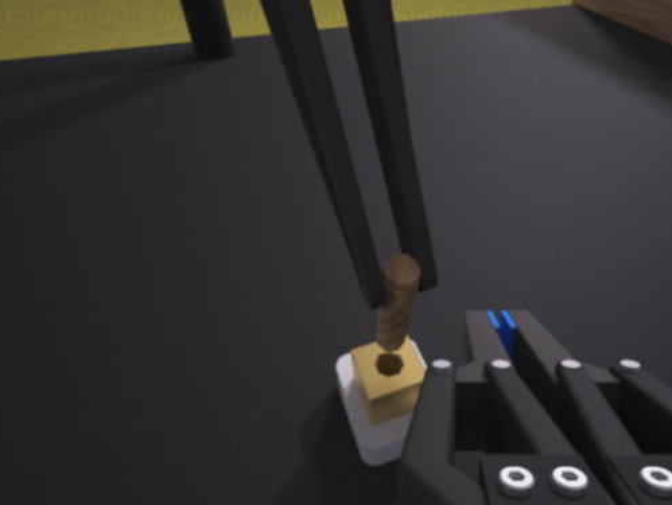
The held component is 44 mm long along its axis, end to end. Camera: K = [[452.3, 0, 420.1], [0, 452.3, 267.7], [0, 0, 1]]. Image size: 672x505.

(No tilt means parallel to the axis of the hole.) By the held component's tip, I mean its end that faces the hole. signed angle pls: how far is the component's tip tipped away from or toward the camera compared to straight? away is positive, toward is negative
+10°
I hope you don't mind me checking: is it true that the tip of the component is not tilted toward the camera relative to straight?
Yes
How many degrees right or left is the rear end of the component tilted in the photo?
4° right.
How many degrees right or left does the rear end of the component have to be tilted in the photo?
4° left.
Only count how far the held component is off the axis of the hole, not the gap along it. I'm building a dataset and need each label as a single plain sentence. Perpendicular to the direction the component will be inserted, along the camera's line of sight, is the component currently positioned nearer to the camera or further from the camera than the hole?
It is positioned nearer to the camera.
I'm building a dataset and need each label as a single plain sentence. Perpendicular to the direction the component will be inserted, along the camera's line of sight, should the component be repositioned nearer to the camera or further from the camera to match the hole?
It should be repositioned further from the camera.
